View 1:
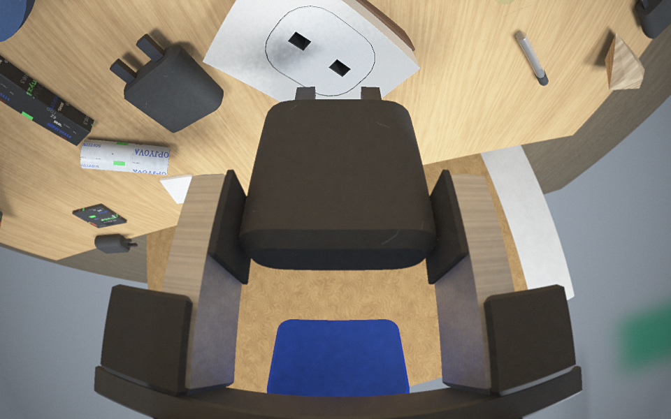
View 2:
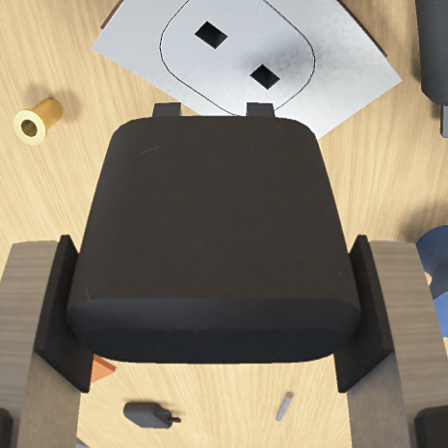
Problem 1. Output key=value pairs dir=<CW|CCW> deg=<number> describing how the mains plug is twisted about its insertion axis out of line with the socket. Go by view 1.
dir=CCW deg=40

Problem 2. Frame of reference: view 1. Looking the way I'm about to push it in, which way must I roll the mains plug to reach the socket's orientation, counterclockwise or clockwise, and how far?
Clockwise, 40°.

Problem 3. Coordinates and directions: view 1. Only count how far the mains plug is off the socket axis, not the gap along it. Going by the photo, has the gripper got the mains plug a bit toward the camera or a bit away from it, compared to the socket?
A bit toward the camera, 1.4 mm.

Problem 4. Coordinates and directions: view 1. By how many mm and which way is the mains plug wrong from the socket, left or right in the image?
7.6 mm right
